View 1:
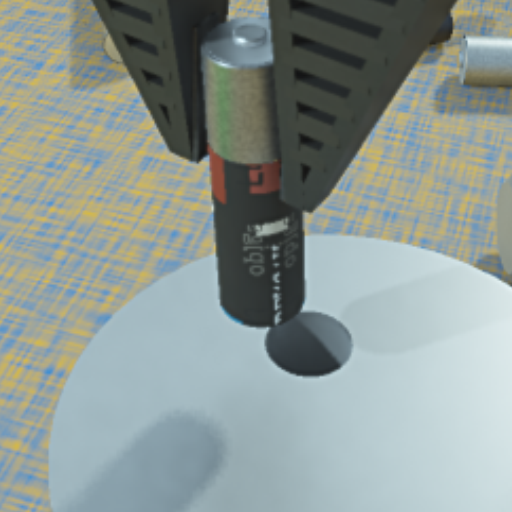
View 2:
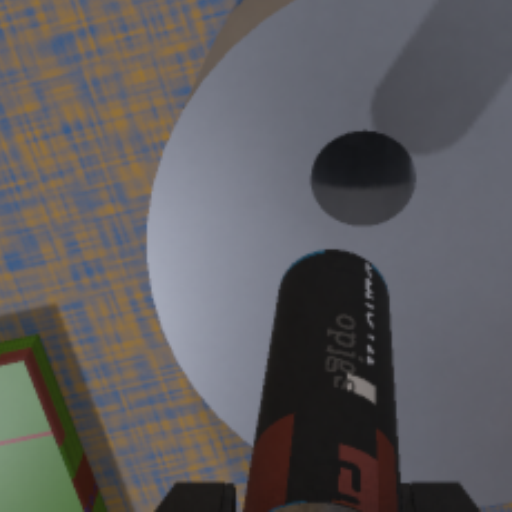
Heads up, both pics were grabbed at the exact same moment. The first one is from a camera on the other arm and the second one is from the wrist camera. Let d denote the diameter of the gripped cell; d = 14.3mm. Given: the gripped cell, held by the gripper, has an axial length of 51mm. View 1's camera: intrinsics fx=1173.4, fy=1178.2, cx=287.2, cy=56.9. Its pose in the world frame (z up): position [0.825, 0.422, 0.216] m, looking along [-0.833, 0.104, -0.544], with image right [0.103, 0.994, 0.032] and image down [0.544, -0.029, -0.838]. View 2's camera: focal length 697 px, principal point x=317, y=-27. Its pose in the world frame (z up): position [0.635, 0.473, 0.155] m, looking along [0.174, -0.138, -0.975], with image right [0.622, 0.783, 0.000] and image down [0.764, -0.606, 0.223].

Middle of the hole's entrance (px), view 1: x=308, y=343
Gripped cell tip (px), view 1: x=262, y=298
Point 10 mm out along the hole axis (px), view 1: x=311, y=301
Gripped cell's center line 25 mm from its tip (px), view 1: x=256, y=178
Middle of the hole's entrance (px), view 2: x=363, y=179
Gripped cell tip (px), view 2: x=333, y=295
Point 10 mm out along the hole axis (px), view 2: x=368, y=217
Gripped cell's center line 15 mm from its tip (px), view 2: x=328, y=390
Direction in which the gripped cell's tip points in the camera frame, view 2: [0.06, -0.24, 0.97]
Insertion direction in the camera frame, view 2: [0.00, -0.22, 0.97]
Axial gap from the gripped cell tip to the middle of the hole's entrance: 14.9 mm
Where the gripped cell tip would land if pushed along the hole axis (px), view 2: x=331, y=229
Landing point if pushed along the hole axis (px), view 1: x=260, y=361
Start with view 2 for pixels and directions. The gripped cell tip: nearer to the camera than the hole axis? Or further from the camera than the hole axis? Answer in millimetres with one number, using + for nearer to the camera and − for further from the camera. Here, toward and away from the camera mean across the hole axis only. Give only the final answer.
-7.8
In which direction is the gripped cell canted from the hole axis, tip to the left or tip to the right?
Right
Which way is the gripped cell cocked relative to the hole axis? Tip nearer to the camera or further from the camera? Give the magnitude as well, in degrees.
1° nearer
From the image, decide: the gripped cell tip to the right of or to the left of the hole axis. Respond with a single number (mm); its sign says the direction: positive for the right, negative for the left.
-5.3
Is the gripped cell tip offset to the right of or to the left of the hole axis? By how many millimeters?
5.3 mm left
